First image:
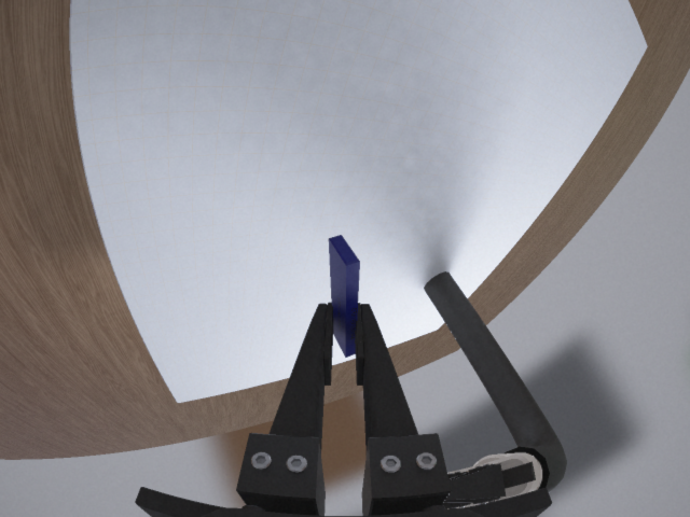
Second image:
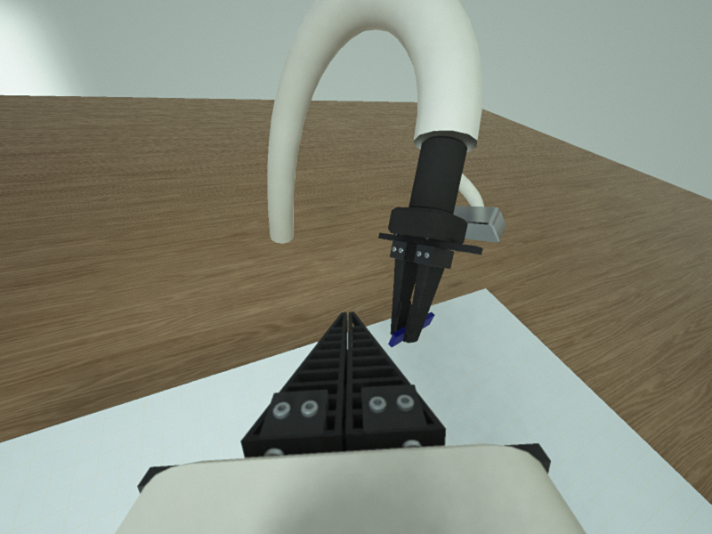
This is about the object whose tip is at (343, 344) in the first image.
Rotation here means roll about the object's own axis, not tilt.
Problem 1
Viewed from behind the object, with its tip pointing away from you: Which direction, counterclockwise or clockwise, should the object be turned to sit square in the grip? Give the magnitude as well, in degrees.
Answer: 24 deg clockwise
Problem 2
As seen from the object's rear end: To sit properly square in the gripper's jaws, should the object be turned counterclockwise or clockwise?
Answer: Clockwise
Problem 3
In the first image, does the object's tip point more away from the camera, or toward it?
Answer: Away
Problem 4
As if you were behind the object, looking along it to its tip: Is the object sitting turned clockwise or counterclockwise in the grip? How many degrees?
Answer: 24 deg counterclockwise
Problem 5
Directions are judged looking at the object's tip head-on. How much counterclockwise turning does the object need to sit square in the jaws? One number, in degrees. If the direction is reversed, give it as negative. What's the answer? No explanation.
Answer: +24
